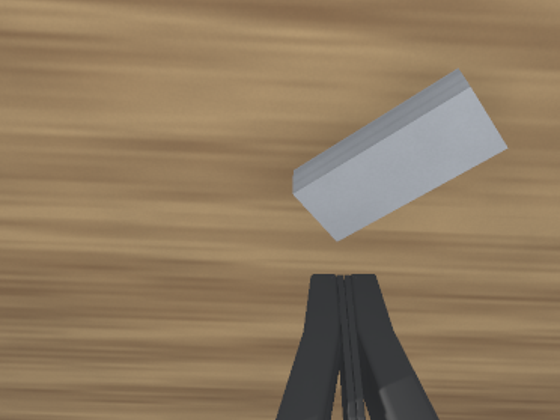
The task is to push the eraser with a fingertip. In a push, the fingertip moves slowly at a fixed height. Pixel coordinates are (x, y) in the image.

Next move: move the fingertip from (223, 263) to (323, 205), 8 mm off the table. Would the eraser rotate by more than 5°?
No
